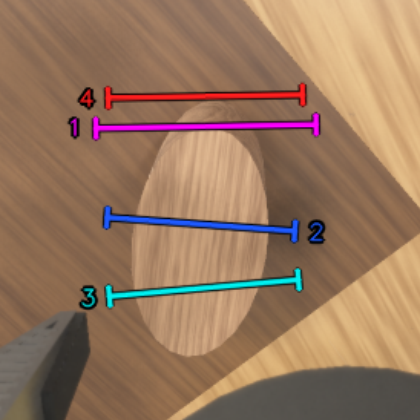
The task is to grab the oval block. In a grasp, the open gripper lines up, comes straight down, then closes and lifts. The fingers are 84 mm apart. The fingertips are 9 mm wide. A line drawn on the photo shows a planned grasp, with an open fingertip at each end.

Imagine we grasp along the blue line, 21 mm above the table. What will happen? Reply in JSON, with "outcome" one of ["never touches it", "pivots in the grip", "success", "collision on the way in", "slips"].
{"outcome": "success"}
